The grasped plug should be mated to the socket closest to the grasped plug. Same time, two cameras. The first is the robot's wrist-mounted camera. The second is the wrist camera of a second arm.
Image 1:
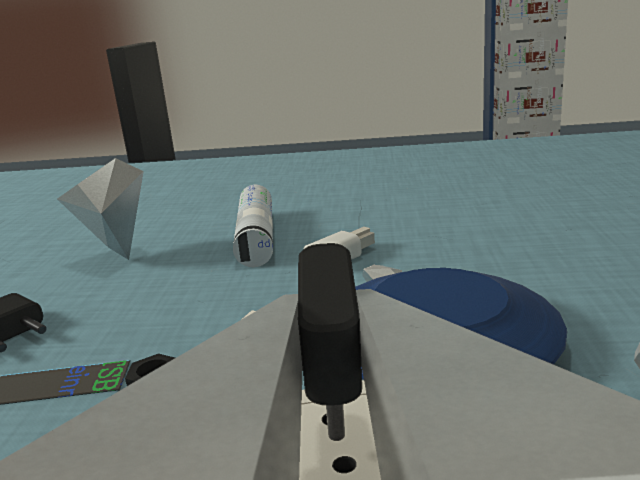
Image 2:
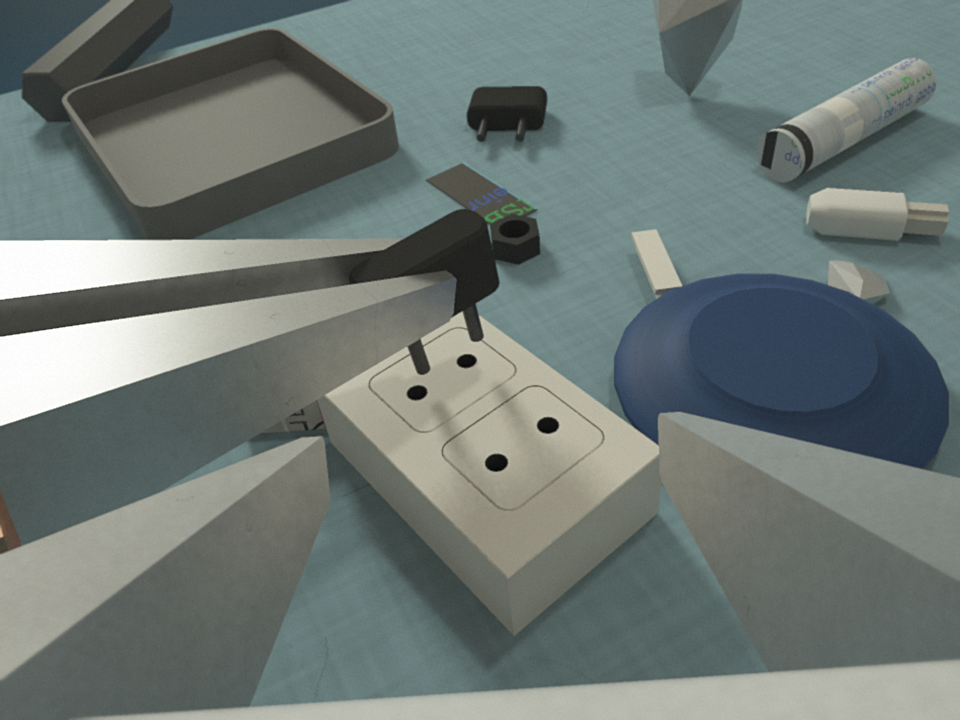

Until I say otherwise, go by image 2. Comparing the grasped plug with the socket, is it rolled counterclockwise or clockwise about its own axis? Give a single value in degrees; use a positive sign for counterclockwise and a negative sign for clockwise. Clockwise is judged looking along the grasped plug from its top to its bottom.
-7
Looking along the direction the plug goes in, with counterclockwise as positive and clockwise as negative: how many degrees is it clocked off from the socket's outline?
-7°
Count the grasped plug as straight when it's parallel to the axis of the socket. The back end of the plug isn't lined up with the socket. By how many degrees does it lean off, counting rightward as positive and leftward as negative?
-6°
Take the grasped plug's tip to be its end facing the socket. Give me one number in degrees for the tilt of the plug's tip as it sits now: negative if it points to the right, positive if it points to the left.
-6°
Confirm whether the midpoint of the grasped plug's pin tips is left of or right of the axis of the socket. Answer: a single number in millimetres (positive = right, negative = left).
3.5
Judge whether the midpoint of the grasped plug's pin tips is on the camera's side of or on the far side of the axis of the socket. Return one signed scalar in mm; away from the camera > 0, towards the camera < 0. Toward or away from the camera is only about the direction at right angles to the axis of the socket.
1.8
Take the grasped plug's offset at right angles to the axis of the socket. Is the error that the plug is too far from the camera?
Yes
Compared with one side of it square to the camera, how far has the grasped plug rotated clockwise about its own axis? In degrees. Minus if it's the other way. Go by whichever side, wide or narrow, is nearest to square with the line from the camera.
-19
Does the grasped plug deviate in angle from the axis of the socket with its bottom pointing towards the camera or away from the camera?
Away
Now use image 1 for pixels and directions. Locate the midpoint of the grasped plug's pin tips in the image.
(335, 410)
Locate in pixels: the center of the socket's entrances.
(338, 440)
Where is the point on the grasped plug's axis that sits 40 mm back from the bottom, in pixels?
(326, 286)
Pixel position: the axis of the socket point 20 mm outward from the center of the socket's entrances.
(332, 377)
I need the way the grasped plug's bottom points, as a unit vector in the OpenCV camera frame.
[0.06, 0.88, 0.47]
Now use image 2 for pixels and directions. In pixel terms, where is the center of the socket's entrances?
(442, 376)
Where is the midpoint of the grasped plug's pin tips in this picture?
(450, 353)
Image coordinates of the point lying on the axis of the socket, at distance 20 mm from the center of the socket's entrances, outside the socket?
(434, 327)
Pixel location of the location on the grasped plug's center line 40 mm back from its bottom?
(419, 252)
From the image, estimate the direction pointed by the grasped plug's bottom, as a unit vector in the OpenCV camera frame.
[0.17, 0.65, 0.74]
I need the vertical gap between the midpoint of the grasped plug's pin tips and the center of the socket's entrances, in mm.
7.0 mm
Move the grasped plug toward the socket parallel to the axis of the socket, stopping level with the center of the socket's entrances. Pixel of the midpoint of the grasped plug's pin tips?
(453, 370)
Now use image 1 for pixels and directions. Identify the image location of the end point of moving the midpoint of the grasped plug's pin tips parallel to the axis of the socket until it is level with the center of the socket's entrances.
(336, 430)
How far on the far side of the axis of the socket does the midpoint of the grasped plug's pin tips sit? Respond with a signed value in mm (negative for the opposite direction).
4.0
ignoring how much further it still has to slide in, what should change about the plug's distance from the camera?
make it closer
